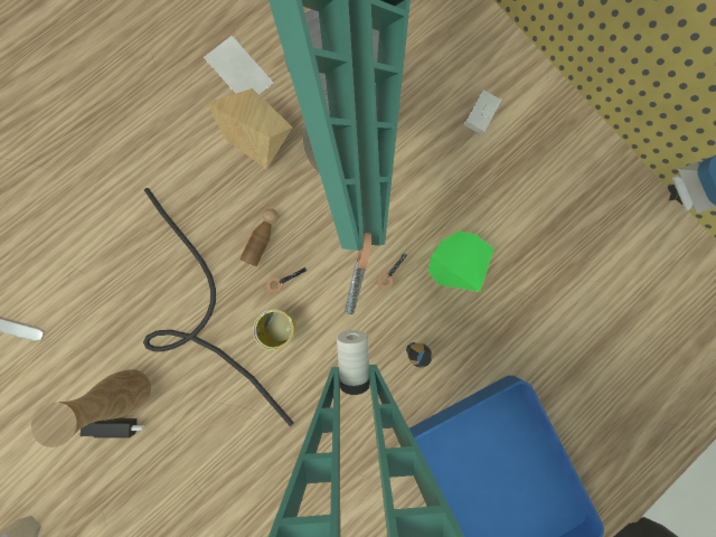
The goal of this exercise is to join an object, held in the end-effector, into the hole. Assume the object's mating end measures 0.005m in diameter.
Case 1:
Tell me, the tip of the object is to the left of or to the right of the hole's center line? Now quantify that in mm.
left, 0.6 mm
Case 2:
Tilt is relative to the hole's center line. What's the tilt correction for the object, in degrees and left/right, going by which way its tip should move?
13° right
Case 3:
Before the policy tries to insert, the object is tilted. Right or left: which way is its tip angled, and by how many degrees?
Left, 13 degrees
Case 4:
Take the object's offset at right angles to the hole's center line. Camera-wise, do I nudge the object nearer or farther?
nearer
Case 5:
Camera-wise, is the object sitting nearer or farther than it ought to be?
farther
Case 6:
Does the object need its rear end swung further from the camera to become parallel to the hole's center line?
yes
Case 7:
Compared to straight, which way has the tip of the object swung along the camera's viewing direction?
Away from the camera
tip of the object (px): (349, 311)
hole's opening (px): (352, 336)
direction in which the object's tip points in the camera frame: [-0.19, 0.81, 0.55]
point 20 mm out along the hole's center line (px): (349, 297)
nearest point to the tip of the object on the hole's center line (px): (350, 314)
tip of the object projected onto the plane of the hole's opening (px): (350, 333)
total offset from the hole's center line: 3.7 mm
